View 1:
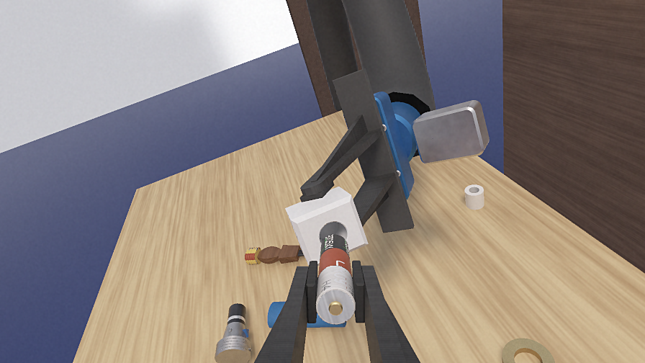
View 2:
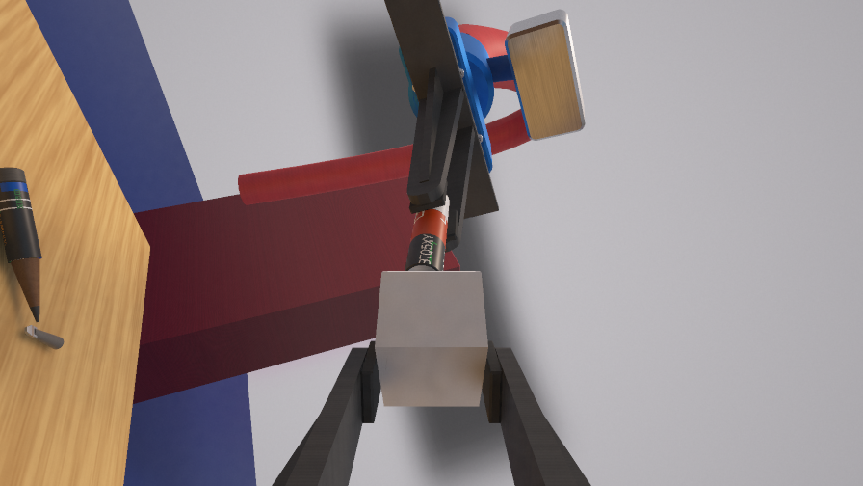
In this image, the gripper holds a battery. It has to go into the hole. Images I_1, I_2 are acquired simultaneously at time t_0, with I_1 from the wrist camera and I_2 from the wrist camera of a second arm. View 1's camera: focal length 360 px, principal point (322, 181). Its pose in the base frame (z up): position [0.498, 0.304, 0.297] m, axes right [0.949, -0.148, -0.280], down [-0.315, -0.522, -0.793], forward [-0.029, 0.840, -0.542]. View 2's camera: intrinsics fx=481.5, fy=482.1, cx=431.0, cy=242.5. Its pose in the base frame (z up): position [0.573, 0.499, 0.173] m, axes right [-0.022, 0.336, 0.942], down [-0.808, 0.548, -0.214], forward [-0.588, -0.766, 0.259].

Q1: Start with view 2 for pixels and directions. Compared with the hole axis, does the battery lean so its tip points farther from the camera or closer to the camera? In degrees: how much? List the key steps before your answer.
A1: Tip at (422, 279)
30 mm back along its center line: (431, 222)
If it were straight, that would be at (424, 204)
The difference has a component of 15.9 px farther from the camera
At about 2.36 px/mm, that's 15.9 / 2.36 = 6.7 mm
Its back end leans asin(6.7 / 30) = 13° that way, so its tip points closer to the camera
=> 13° closer
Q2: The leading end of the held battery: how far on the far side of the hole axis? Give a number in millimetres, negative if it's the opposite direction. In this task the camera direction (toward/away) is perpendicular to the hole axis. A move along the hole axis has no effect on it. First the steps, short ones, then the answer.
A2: View 2: tip at (422, 279), hole at (426, 299)
View 1: tip at (334, 247), hole at (333, 236)
Let g be the gap along the axis, d the offset away from view 2's camera, and s the offset to the right in view 2
s ≈ -1.0 mm
In view 2 it looks 5.1 mm out along the axis: 0.8 g - 0.6 d = 5.1
In view 1 it looks -2.4 mm across the axis (right is positive): -0.96 d + 0.26 s = -2.4
Solving: g = 8.0 mm, d = 2.2 mm
=> 2.2
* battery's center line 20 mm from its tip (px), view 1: (334, 269)
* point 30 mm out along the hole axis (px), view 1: (356, 264)
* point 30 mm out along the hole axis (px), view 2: (427, 217)
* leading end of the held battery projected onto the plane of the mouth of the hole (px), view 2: (422, 304)
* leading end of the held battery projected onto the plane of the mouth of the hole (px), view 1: (329, 240)
